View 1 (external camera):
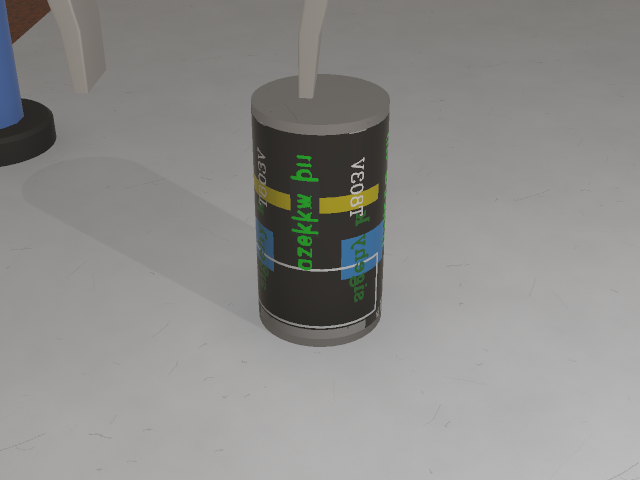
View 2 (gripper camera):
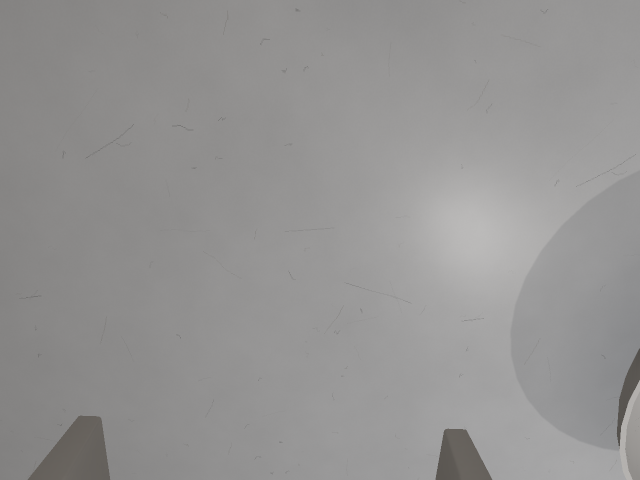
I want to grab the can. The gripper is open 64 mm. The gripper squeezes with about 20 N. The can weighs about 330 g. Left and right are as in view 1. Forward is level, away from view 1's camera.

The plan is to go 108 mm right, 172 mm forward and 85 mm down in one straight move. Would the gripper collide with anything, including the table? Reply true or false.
true
